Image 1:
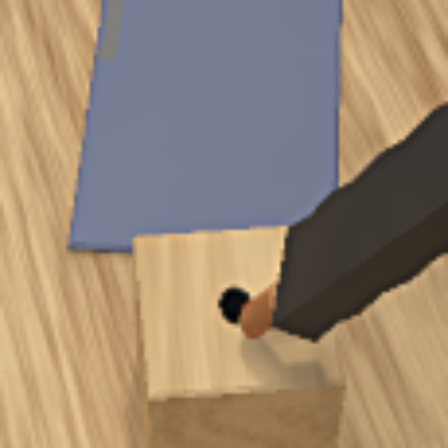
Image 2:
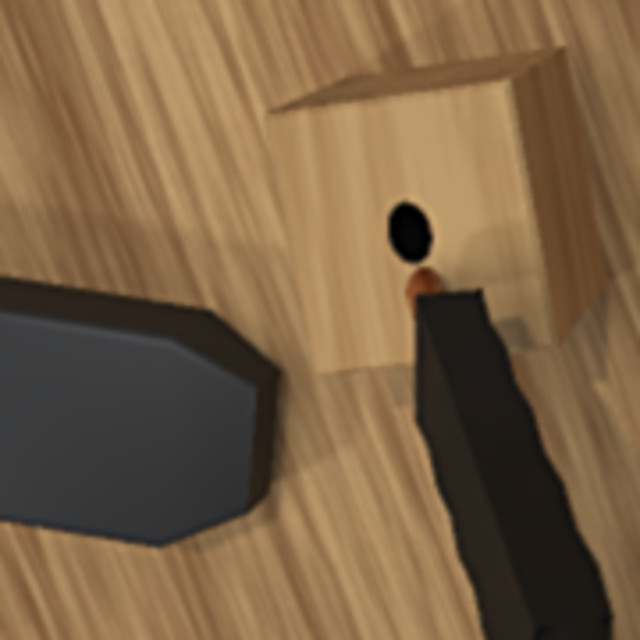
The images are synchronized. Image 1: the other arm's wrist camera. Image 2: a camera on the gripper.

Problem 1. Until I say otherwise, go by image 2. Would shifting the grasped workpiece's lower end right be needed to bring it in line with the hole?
no
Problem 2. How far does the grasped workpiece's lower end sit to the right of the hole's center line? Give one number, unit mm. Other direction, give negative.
1.4
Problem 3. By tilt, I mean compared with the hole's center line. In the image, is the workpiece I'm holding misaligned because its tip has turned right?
No
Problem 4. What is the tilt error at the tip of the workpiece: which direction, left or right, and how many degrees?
Left, 24°
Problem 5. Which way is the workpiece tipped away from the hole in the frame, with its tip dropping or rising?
rising
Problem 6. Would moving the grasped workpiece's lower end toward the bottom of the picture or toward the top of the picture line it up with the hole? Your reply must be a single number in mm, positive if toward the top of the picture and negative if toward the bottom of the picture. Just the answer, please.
3.2
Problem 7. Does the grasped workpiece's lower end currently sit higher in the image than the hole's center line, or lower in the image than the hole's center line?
lower
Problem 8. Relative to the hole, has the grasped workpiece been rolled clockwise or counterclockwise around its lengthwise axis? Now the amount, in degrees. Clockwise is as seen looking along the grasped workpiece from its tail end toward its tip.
clockwise, 12°
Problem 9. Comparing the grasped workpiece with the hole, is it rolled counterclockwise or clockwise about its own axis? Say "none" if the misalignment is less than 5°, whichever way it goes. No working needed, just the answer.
clockwise
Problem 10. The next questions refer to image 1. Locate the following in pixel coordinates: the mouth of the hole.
[236, 305]
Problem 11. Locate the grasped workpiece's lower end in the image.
[252, 320]
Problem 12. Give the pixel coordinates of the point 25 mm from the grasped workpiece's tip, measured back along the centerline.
[412, 204]
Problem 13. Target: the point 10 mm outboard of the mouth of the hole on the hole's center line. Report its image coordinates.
[241, 229]
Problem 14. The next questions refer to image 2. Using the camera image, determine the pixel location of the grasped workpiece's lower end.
[424, 290]
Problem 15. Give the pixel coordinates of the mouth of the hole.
[409, 233]
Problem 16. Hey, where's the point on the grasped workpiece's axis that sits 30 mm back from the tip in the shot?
[524, 563]
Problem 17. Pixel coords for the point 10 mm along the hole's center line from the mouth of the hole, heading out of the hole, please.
[362, 270]
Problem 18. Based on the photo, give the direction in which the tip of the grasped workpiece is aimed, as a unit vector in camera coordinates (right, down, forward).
[-0.33, -0.43, 0.84]
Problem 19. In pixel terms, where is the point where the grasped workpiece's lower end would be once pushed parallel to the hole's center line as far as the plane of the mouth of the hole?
[433, 281]
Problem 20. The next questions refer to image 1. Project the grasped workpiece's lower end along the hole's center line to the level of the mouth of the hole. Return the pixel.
[251, 336]
